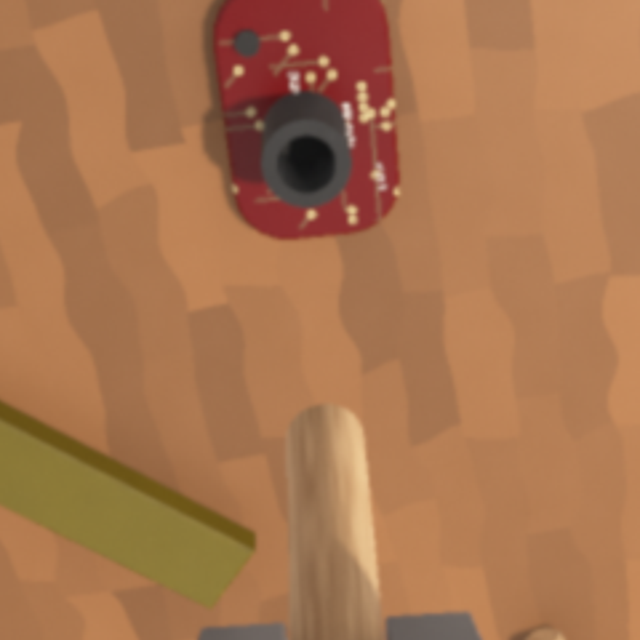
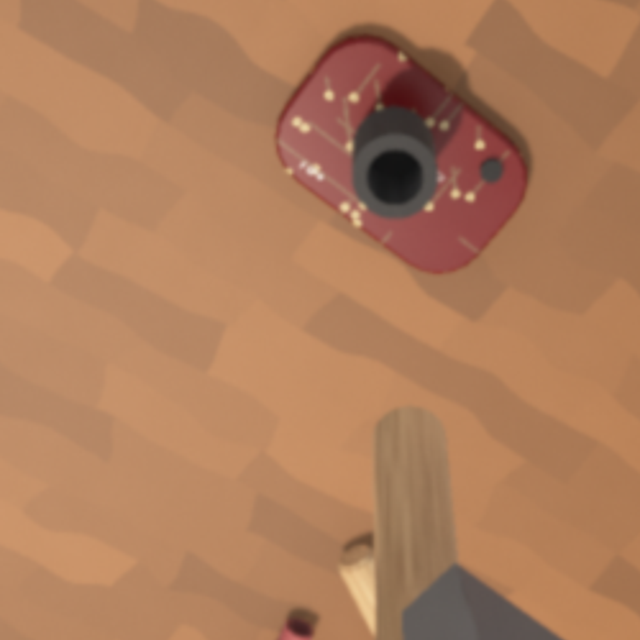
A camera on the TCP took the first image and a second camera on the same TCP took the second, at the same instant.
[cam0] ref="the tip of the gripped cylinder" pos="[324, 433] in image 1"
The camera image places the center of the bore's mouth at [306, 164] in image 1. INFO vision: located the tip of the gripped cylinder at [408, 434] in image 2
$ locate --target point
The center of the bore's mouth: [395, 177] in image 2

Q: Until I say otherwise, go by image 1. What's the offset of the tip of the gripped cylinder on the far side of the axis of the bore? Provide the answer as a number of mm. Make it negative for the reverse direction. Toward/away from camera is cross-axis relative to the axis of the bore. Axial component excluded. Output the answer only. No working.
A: 0.0
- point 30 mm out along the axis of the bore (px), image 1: [311, 238]
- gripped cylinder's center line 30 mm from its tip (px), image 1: [334, 591]
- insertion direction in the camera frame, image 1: [-0.03, -0.58, 0.82]
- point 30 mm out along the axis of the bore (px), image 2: [399, 247]
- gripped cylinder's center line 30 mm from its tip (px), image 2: [417, 585]
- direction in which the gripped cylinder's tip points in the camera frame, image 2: [-0.03, -0.58, 0.82]
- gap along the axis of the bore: 85.7 mm
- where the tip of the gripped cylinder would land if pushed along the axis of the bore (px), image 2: [394, 178]
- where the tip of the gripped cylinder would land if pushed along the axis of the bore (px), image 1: [308, 164]
